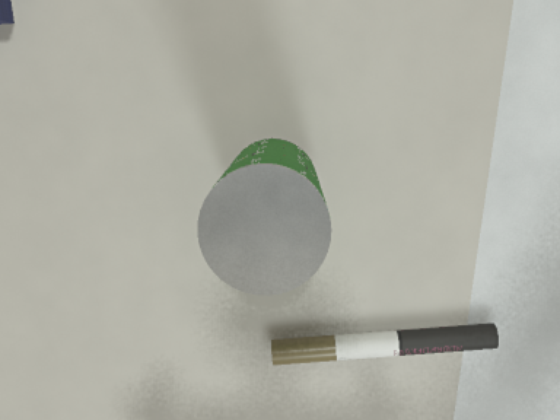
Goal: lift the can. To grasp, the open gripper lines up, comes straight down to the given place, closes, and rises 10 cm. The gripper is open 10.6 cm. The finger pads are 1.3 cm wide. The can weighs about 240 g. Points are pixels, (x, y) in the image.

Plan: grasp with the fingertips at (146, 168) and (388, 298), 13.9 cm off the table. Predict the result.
The fingers miss it, and close on air.
